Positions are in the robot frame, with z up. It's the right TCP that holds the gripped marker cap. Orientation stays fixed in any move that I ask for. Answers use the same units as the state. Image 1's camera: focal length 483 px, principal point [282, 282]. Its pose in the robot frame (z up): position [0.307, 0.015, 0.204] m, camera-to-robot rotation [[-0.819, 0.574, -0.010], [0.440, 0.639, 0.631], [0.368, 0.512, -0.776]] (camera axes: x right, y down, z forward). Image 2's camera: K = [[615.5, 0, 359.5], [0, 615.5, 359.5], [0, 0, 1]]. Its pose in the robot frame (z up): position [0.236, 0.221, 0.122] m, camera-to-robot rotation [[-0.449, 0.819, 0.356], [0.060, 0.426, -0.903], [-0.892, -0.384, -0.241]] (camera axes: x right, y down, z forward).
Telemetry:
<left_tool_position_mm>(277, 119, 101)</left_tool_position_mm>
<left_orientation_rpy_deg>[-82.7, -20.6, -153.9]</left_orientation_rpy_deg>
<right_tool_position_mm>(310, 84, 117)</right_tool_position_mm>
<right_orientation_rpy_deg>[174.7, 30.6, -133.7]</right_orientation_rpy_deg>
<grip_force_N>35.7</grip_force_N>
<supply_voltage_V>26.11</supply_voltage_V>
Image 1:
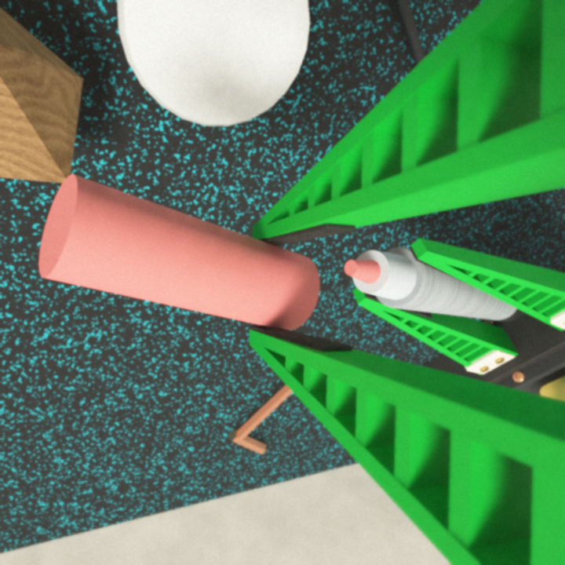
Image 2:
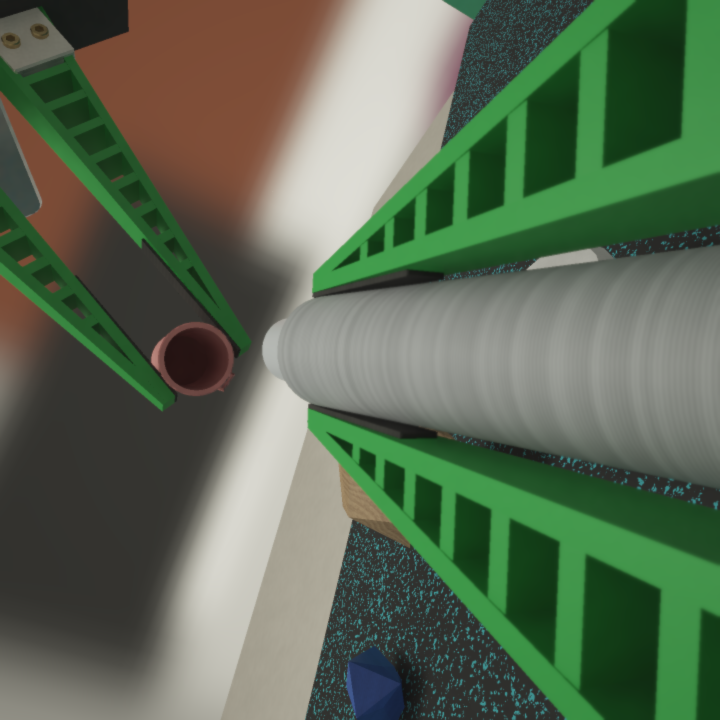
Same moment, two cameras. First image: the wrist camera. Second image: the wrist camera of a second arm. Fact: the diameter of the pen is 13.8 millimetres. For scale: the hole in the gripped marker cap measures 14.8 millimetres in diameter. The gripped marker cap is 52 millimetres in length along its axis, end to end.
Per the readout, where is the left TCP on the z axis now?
101 mm
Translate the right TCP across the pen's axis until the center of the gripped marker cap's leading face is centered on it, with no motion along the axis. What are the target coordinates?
(306, 79, 110)
